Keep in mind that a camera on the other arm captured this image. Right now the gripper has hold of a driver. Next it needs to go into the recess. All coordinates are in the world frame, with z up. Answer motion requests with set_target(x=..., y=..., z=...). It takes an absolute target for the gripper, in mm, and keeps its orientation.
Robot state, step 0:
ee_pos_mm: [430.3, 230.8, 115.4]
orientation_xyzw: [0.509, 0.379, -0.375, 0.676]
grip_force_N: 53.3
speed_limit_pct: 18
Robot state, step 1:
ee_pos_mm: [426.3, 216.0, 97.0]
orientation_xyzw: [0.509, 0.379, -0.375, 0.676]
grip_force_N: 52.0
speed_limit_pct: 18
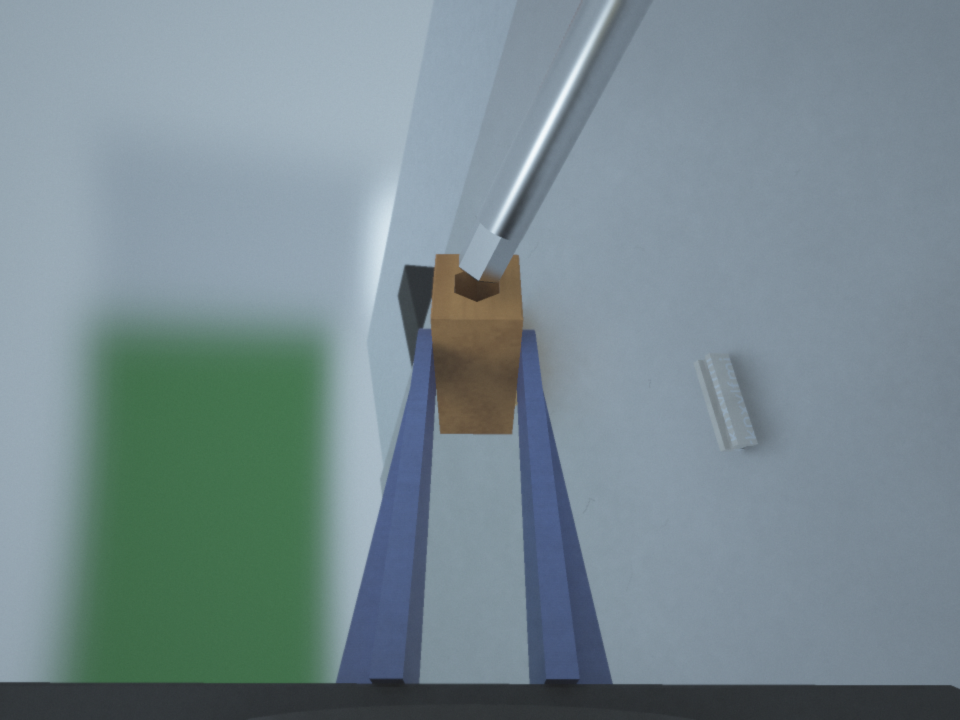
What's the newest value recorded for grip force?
52.0 N
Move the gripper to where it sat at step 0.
set_target(x=430.3, y=230.8, z=115.4)
